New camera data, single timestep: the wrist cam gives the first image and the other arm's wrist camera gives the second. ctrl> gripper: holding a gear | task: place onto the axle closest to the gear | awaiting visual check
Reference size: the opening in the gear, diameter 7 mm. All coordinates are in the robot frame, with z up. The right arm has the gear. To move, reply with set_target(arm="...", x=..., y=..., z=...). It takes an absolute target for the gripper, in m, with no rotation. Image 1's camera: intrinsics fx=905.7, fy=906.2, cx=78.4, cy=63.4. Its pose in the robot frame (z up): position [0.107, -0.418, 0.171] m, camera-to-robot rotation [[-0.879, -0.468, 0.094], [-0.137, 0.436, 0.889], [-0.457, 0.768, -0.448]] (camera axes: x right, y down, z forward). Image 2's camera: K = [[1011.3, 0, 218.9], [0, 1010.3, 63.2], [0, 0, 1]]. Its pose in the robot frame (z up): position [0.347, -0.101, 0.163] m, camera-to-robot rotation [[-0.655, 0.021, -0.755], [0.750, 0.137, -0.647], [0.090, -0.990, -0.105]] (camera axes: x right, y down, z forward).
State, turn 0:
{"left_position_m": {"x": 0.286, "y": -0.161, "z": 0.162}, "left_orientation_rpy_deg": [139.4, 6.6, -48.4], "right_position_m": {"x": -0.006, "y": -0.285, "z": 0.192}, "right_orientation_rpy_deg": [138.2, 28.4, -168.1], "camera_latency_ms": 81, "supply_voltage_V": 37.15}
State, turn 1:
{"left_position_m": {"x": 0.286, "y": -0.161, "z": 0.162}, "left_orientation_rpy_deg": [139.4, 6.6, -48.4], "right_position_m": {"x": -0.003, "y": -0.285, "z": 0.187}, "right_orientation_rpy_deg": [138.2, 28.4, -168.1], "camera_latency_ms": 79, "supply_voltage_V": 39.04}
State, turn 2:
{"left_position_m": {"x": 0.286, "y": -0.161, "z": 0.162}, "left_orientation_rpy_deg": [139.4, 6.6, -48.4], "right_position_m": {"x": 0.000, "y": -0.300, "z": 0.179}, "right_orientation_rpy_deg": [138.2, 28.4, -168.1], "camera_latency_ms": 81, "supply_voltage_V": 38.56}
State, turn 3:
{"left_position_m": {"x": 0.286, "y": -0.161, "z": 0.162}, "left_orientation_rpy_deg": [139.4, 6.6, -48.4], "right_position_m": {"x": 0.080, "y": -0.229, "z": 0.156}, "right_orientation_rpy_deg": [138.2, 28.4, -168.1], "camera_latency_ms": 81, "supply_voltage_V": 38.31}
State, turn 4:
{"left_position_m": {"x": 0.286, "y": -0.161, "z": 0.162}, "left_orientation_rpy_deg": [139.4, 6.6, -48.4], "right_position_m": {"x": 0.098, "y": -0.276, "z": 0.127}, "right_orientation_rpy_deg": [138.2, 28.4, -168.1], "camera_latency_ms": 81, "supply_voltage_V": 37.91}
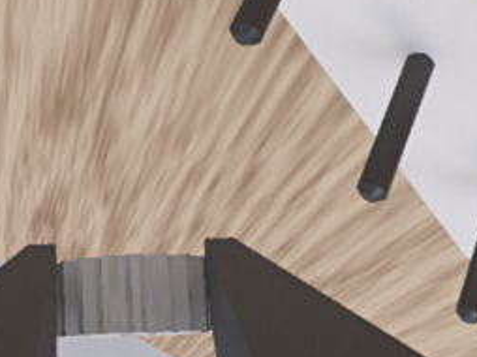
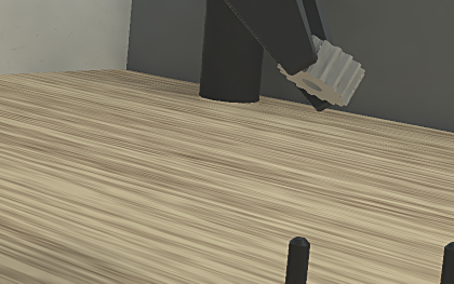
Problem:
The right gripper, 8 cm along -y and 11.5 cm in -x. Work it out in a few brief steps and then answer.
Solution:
Now at {"x": 0.098, "y": -0.276, "z": 0.127}
Move by {"x": -0.115, "y": -0.080, "z": 0.000}
x: 0.098 - 0.115 = -0.017
y: -0.276 - 0.080 = -0.356
z: 0.127 + 0.000 = 0.127
So: set_target(arm="right", x=-0.017, y=-0.356, z=0.127)
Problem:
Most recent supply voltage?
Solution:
37.91 V
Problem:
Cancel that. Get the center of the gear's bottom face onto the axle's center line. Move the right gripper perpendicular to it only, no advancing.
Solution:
set_target(arm="right", x=0.098, y=-0.275, z=0.127)
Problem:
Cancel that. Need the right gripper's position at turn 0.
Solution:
{"x": -0.006, "y": -0.285, "z": 0.192}
